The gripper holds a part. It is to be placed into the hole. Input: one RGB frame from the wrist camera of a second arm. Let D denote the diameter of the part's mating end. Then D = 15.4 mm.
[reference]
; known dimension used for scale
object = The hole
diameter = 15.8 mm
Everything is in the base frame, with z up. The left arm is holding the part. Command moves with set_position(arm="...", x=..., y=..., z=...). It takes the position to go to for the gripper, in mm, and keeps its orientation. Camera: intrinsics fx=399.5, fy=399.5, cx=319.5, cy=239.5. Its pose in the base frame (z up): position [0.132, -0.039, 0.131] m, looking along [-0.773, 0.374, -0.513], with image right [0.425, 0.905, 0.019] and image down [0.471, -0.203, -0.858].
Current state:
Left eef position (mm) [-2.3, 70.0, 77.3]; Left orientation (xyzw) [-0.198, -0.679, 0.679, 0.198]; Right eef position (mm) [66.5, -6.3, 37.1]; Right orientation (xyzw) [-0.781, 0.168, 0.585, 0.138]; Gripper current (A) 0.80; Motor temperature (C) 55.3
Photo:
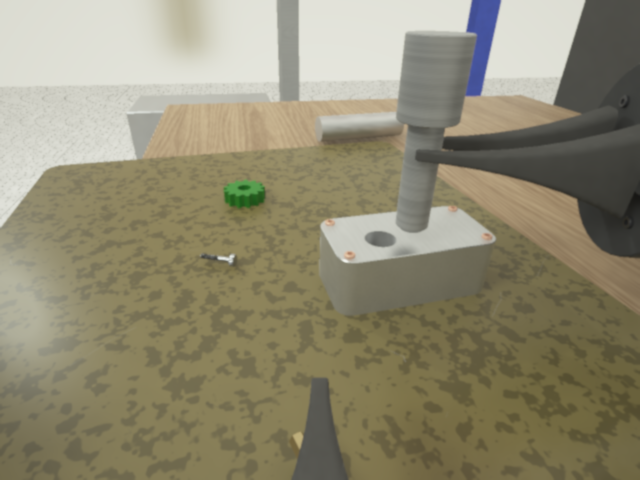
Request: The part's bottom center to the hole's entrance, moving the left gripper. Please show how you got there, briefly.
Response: Now at [-2.3, 70.0, 77.3]
Move by [-6.8, -12.1, -7.3]
x: -2.3 - 6.8 = -9.1
y: 70.0 - 12.1 = 57.9
z: 77.3 - 7.3 = 70.0
So: set_position(arm="left", x=-9.1, y=57.9, z=70.0)
